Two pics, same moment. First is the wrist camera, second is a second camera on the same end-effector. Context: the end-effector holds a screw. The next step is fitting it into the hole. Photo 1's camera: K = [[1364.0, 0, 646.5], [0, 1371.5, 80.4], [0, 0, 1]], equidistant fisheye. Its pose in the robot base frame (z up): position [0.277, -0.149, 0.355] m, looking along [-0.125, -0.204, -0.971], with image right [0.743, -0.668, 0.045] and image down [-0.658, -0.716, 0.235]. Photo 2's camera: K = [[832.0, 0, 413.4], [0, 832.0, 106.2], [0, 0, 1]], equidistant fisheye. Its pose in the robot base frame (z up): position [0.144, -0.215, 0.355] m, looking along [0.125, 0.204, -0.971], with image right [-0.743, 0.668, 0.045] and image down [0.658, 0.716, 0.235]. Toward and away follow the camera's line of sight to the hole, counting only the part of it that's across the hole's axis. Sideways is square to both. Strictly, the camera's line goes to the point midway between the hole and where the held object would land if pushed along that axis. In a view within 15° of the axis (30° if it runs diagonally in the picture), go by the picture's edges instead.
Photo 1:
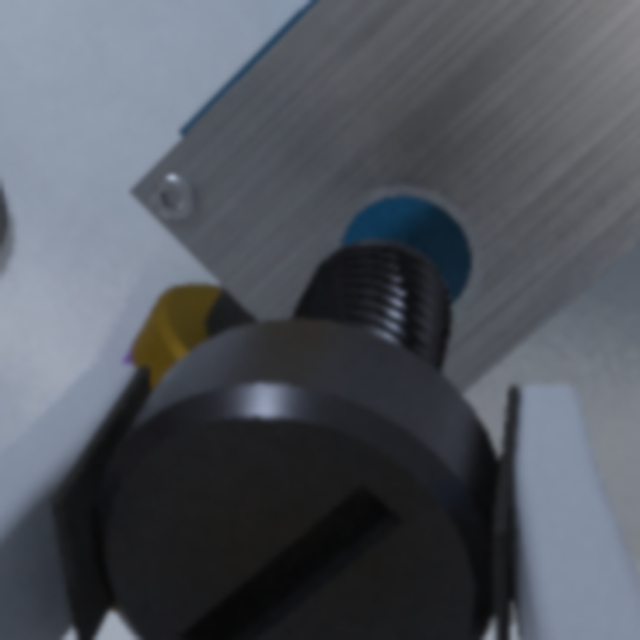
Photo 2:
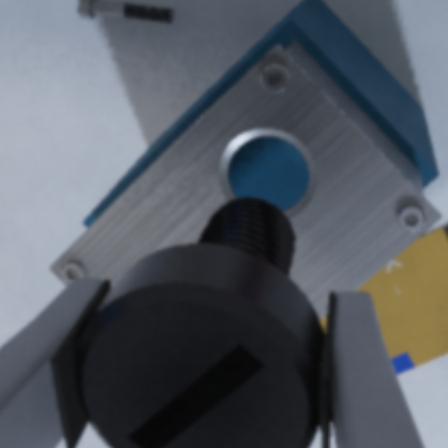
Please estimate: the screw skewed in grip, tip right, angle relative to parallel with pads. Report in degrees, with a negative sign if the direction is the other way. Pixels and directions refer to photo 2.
0
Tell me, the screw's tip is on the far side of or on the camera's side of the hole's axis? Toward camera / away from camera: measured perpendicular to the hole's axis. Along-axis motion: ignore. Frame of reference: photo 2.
Far side
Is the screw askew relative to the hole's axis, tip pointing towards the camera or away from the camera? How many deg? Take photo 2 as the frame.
0°
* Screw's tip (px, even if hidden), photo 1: (380, 305)
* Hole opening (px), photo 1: (404, 262)
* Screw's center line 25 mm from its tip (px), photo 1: (350, 390)
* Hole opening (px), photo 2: (267, 176)
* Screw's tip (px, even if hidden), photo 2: (251, 237)
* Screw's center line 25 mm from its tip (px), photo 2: (232, 288)
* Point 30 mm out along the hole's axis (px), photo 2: (250, 221)
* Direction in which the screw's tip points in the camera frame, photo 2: [-0.04, -0.23, 0.97]
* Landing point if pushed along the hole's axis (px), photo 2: (266, 194)
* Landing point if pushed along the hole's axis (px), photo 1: (405, 233)
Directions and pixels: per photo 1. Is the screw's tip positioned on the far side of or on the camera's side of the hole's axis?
Camera's side
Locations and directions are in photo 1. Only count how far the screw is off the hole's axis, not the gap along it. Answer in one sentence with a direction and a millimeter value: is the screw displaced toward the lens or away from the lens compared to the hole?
It is displaced 4.4 mm toward the lens.
